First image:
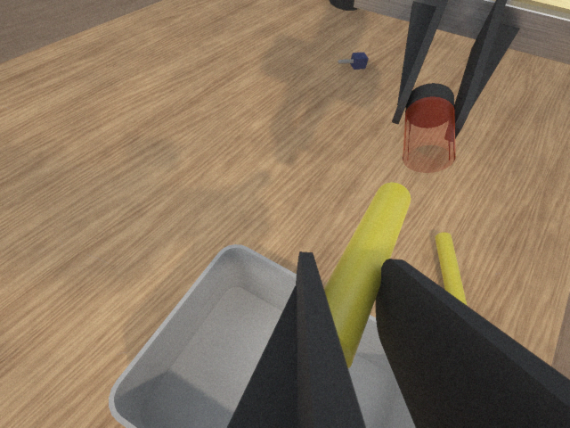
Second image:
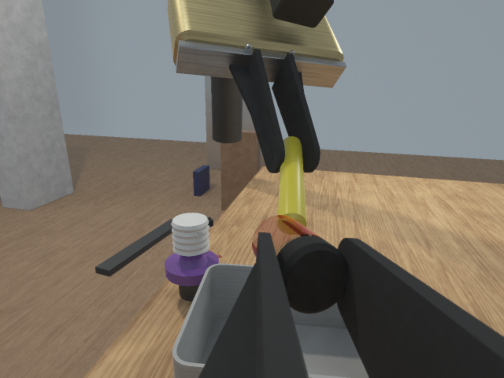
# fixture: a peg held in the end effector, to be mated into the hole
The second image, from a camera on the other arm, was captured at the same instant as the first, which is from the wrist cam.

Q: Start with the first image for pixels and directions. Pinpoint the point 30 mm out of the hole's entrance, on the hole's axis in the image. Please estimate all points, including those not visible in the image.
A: (427, 217)

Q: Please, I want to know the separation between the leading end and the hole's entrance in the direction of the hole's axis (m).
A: 0.0225 m

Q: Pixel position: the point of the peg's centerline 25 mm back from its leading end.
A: (380, 226)

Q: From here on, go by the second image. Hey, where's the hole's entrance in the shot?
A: (278, 241)

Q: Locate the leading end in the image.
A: (292, 226)

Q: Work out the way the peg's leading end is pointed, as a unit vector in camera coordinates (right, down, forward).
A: [-0.09, 0.57, -0.81]

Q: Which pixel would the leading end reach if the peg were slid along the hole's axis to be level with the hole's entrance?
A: (311, 241)

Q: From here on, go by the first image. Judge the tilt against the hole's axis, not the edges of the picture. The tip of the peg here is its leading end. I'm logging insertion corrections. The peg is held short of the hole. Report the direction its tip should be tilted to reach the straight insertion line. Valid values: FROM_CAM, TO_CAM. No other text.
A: TO_CAM

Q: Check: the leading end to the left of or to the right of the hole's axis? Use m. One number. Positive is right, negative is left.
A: -0.0133

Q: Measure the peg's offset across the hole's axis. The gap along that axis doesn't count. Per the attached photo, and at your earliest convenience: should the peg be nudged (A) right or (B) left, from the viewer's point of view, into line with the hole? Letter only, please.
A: A

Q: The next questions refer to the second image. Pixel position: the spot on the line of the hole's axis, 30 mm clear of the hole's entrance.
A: (260, 222)

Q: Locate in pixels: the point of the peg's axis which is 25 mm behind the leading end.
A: (291, 195)

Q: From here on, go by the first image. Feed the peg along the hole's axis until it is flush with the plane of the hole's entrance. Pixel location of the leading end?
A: (396, 153)

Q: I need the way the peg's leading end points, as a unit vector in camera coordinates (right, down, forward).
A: [0.43, -0.48, 0.77]

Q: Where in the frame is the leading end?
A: (394, 196)

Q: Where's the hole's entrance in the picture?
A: (428, 158)

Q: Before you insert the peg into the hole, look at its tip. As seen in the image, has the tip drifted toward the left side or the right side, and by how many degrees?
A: The right side, 8 degrees
